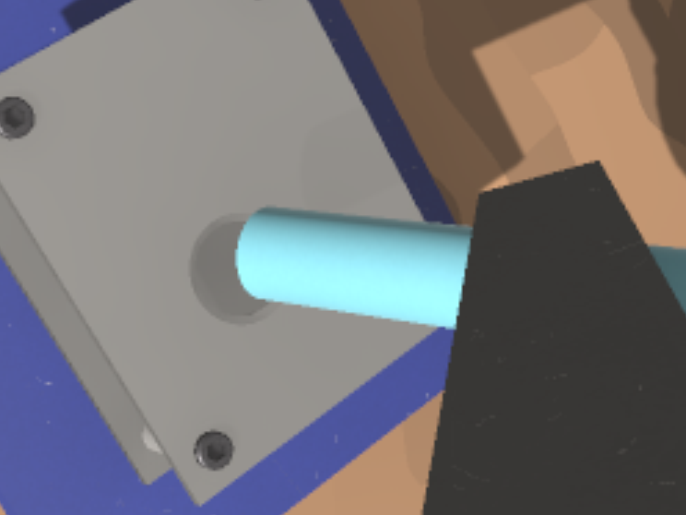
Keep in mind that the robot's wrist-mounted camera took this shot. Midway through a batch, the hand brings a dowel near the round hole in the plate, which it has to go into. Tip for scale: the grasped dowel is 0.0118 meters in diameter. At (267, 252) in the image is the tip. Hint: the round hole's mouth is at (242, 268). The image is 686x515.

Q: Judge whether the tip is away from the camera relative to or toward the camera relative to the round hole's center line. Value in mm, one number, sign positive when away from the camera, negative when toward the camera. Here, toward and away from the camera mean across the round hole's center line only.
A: -2.8
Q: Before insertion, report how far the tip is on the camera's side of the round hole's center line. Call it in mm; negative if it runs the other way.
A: 2.8
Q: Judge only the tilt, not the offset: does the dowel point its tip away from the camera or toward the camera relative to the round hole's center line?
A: toward
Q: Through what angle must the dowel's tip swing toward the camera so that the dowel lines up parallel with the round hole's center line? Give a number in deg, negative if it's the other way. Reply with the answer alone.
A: -26.2
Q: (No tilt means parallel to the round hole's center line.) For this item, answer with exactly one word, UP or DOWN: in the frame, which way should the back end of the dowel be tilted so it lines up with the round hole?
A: UP
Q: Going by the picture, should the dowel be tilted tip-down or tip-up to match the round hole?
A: tip-down
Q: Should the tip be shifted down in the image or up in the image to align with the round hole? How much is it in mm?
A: down, 2.0 mm
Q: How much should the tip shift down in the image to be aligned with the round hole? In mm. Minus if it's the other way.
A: 2.0
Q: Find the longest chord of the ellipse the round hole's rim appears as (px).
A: 95 px
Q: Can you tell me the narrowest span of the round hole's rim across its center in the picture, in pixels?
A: 87 px
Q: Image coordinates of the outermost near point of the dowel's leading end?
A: (236, 257)
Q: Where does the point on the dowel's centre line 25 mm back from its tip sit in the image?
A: (433, 274)
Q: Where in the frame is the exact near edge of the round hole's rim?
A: (197, 270)
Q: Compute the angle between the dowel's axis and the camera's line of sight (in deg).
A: 51.0°
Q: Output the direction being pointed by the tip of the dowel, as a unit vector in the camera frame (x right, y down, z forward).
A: [-0.81, -0.12, 0.58]
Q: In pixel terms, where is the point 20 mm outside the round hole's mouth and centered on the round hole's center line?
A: (305, 267)
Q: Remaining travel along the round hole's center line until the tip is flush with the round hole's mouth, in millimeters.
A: 14.6 mm
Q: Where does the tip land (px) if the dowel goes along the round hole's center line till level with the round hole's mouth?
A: (222, 255)
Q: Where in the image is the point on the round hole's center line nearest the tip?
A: (287, 267)
